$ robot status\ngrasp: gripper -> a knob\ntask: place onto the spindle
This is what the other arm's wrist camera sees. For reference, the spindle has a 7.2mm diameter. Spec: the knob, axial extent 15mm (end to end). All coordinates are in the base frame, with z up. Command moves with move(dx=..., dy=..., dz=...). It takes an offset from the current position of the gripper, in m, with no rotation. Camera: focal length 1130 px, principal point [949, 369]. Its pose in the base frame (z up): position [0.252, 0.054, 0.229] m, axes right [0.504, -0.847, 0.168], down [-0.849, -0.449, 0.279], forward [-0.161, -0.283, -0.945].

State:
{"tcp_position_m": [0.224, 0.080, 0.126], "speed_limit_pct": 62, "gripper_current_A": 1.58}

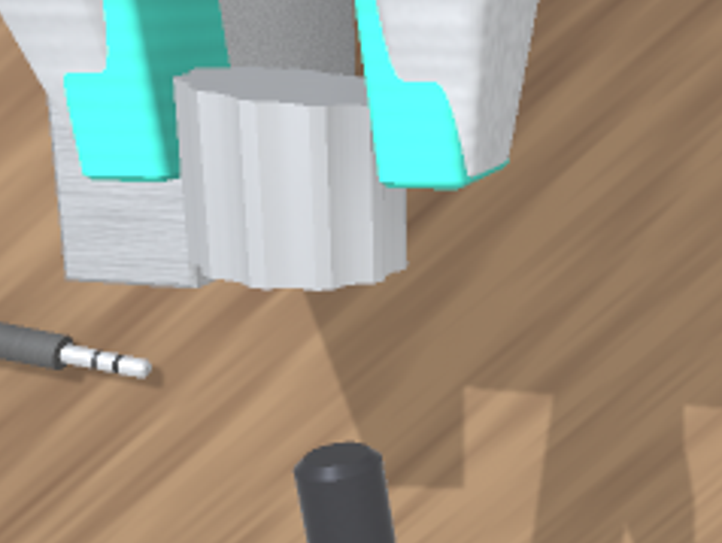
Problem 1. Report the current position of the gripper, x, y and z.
[0.224, 0.080, 0.126]
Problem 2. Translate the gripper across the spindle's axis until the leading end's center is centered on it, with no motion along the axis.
move(dx=0.000, dy=0.000, dz=0.000)
